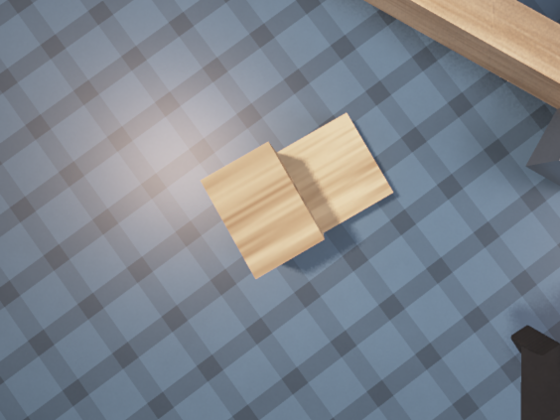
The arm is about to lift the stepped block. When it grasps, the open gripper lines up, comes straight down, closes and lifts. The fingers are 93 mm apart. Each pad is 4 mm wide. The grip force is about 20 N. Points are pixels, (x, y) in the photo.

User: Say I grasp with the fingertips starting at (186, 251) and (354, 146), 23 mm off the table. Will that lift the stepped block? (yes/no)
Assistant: yes
